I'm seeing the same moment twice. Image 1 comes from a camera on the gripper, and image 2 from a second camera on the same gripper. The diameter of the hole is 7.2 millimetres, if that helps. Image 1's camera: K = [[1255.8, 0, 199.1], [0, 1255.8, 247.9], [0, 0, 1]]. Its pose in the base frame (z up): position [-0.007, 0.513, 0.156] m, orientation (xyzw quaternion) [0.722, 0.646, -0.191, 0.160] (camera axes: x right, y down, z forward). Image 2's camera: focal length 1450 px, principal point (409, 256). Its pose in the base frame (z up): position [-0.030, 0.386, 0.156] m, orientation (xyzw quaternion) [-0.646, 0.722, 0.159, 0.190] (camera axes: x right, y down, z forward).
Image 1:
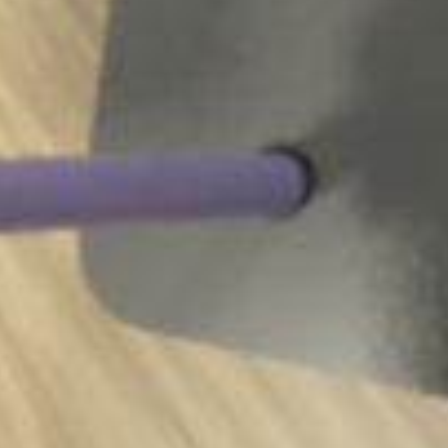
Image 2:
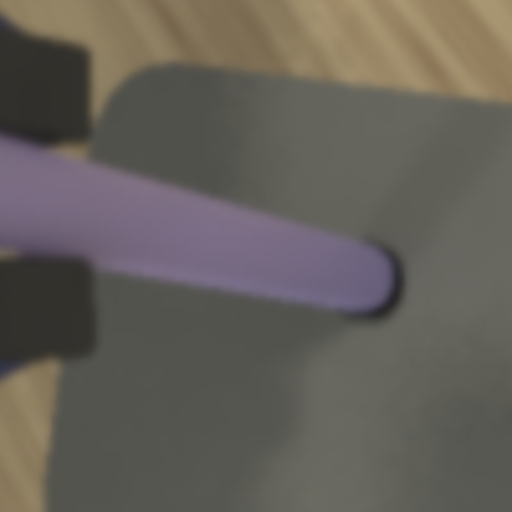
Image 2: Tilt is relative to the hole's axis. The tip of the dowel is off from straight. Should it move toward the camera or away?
toward
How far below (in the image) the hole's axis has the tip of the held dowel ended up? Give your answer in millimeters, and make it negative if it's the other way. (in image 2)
-0.5
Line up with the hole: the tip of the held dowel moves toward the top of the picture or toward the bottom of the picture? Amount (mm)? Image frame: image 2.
Down, 0.5 mm
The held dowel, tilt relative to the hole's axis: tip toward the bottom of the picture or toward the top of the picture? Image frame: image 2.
Down
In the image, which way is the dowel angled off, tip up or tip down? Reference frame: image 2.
Tip down
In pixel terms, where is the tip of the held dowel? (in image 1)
(279, 185)
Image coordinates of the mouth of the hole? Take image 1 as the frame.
(279, 180)
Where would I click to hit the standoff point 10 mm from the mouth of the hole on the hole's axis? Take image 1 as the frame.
(237, 174)
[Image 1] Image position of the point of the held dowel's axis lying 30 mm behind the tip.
(80, 192)
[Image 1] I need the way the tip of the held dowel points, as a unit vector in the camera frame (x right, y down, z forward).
[0.63, -0.06, 0.77]
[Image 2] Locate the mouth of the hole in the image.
(367, 283)
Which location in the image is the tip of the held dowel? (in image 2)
(361, 277)
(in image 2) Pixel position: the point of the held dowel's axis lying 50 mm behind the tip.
(96, 216)
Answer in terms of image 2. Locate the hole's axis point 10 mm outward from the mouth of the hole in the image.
(312, 283)
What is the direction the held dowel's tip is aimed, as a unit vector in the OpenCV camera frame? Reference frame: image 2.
[0.31, 0.09, 0.95]
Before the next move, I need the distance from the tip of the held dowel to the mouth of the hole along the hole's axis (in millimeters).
0.8 mm
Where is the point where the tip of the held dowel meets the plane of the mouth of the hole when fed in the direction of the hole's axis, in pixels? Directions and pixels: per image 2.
(365, 277)
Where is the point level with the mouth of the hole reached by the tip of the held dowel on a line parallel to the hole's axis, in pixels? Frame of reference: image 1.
(282, 185)
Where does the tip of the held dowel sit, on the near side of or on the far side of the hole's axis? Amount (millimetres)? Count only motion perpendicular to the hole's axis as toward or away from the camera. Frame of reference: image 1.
Near side, 0.4 mm
